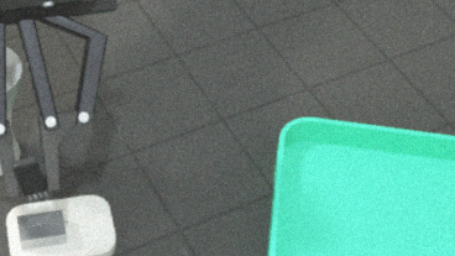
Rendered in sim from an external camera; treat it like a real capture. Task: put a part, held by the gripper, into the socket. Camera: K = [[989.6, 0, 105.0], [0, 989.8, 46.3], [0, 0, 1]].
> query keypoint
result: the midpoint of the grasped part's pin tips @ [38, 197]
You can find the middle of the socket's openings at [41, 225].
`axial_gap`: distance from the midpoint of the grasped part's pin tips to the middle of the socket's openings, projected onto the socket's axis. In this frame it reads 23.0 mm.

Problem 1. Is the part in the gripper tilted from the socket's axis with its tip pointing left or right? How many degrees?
9° right
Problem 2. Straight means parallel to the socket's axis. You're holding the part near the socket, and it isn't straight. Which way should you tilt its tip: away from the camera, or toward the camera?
toward
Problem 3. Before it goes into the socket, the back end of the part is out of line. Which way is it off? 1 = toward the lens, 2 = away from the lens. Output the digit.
1
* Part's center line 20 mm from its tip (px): [29, 176]
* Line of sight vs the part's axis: 32°
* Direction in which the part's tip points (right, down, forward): [0.15, 0.60, 0.78]
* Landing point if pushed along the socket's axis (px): [41, 226]
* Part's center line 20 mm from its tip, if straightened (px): [36, 170]
